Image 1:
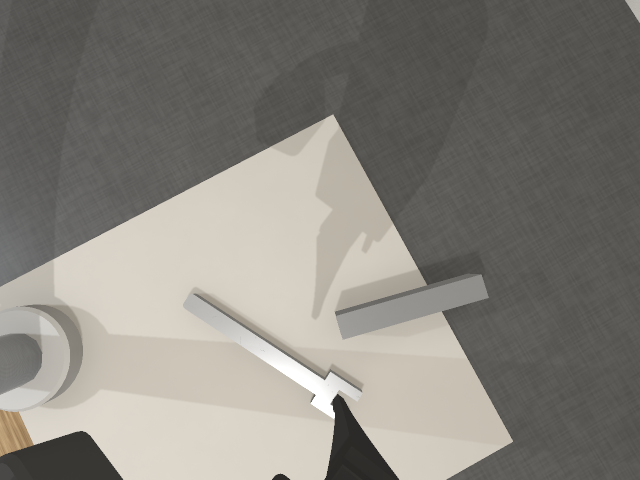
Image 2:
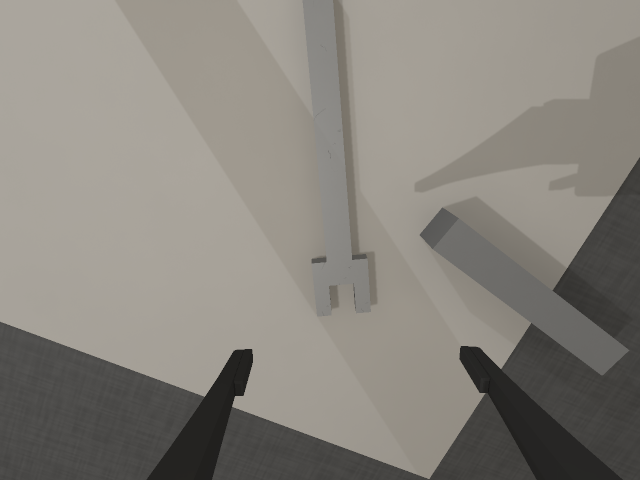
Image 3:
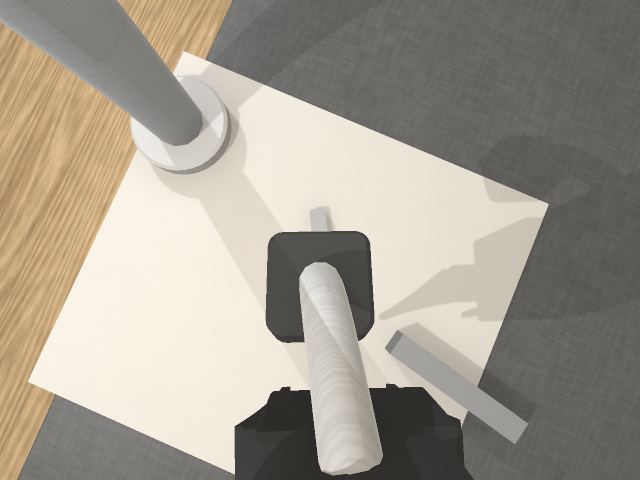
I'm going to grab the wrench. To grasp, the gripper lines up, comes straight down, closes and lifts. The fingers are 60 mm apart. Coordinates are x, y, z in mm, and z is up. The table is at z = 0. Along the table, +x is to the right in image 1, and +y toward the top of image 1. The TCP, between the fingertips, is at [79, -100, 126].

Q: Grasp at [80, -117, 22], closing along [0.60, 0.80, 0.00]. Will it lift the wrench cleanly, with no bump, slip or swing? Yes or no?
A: No
